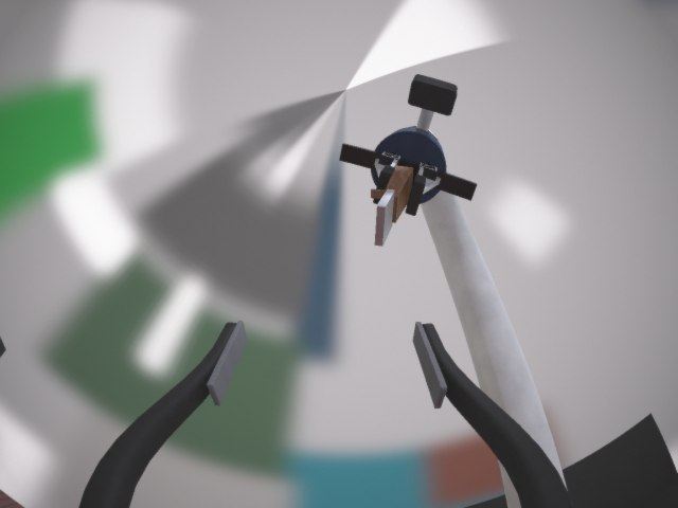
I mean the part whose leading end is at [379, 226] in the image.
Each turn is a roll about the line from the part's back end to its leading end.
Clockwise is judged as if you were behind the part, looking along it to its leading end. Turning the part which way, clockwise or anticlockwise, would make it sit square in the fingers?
Anticlockwise
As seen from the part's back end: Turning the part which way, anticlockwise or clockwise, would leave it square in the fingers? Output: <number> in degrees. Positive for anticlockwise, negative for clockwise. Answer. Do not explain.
11
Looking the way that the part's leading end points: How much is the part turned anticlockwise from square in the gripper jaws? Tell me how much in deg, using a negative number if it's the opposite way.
-11
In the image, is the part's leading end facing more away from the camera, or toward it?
Toward
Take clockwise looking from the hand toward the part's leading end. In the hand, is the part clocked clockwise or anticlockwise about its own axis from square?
Clockwise
